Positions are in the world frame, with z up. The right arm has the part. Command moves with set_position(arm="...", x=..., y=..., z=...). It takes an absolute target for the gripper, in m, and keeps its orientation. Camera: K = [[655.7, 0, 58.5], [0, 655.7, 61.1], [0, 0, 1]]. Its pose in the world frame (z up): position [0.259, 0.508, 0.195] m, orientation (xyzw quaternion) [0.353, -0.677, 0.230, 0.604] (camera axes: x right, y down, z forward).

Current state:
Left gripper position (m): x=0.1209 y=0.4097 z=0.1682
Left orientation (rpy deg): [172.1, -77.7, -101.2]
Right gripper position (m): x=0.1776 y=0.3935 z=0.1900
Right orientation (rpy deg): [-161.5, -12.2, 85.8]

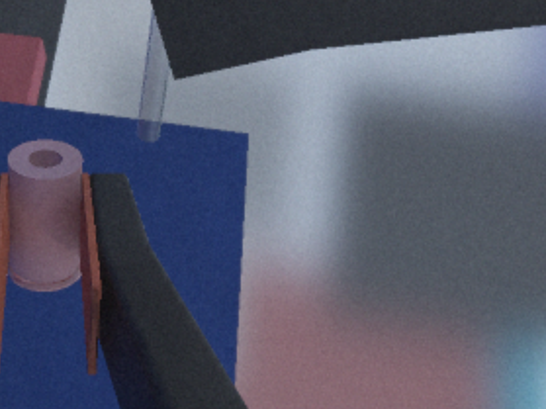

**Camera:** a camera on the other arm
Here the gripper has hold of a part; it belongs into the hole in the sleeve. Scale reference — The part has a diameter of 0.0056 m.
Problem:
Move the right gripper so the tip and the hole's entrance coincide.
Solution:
set_position(arm="right", x=0.1716, y=0.4007, z=0.1656)

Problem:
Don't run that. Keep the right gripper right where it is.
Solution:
set_position(arm="right", x=0.1776, y=0.3935, z=0.1900)
